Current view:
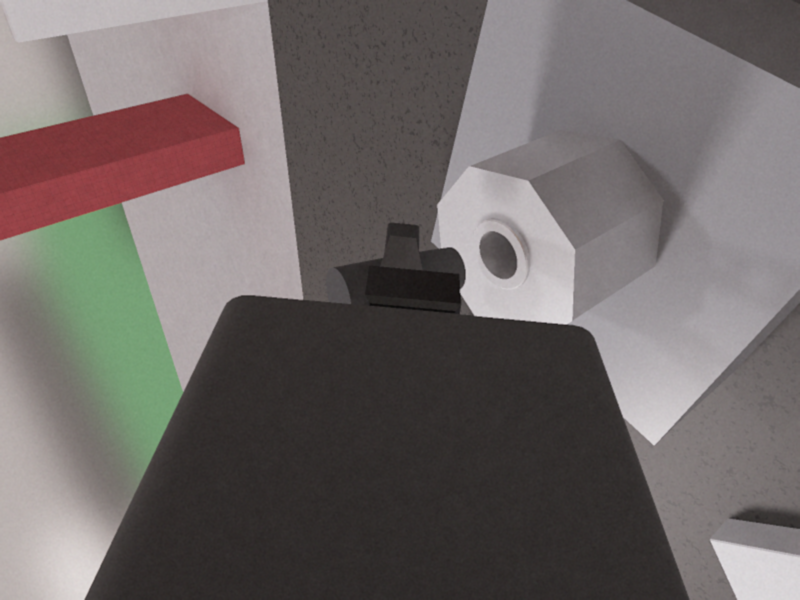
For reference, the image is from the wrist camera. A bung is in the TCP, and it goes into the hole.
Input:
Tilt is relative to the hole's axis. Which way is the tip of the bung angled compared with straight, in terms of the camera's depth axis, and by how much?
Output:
Toward the camera, 3°
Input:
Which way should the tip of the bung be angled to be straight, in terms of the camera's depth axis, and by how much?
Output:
Away from the camera, 3°
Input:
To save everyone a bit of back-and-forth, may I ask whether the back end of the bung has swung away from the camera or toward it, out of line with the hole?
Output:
Away
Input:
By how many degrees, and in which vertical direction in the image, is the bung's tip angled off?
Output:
11° down
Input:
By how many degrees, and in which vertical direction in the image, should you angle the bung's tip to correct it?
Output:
11° up
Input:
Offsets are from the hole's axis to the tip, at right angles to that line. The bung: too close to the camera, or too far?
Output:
Too far
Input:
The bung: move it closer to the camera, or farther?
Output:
Closer
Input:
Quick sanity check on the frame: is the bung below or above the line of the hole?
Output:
Above
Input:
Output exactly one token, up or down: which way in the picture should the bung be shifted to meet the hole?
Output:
down
